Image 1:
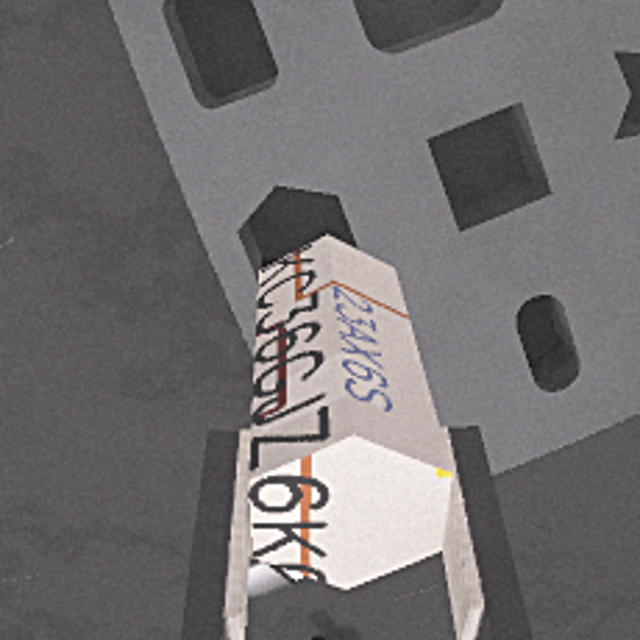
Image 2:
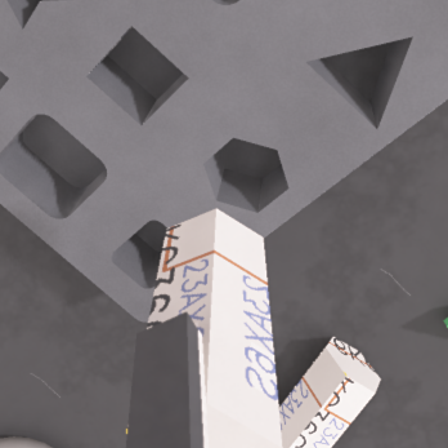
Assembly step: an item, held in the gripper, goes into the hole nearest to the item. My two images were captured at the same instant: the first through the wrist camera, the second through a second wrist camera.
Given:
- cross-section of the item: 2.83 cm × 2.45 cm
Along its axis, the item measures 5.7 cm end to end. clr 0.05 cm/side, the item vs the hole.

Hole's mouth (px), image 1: [298, 241]
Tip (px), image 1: [326, 303]
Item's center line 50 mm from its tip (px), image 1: [346, 484]
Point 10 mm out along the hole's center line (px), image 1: [298, 254]
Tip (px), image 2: [212, 257]
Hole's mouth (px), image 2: [245, 176]
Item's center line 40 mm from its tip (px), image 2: [205, 385]
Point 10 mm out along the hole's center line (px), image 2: [242, 192]
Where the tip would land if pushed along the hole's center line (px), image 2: [233, 165]
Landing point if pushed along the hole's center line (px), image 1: [318, 232]
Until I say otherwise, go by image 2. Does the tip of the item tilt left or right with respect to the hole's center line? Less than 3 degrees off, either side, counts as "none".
Left
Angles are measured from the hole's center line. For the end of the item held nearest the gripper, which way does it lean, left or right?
right
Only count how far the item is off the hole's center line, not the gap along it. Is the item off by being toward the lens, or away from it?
Toward the lens, 2.8 mm.
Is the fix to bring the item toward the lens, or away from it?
Away from the lens, 2.8 mm.
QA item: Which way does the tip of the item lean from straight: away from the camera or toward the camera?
The tip leans 5° away from the camera.
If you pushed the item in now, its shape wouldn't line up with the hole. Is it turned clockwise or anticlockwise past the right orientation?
It's turned clockwise past it.
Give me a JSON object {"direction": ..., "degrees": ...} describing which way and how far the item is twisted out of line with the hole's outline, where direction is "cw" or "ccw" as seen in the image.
{"direction": "cw", "degrees": 21}
